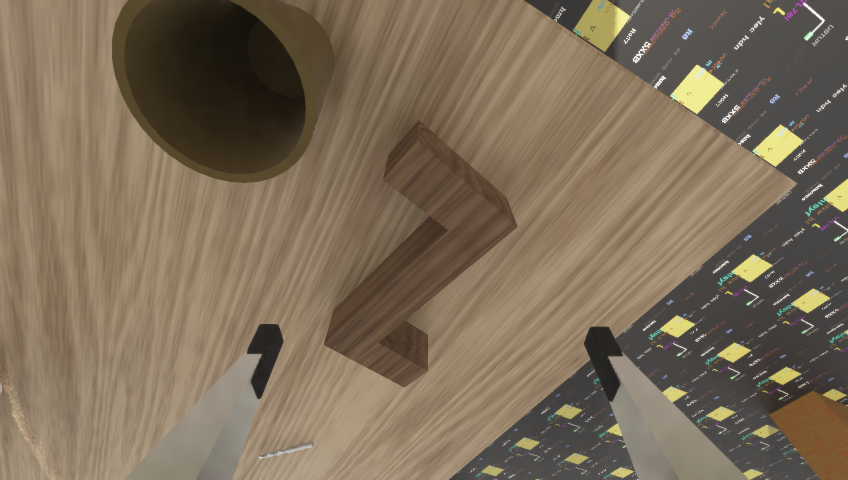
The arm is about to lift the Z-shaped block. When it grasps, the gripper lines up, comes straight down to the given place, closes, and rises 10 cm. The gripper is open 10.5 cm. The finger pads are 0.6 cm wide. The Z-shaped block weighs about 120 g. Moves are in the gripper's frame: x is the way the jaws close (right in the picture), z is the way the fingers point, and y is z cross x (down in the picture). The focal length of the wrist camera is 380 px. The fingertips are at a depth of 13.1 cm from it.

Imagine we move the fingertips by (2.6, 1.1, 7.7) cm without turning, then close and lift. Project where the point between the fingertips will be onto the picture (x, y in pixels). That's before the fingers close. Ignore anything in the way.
(479, 237)

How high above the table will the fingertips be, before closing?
3.7 cm

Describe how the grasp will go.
The fingers miss it, and close on air.

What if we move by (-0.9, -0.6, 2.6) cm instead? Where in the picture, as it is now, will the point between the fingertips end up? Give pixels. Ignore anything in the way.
(410, 272)

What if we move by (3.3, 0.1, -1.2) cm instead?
(538, 365)

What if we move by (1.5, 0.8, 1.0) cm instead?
(471, 327)

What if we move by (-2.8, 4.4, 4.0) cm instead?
(374, 333)
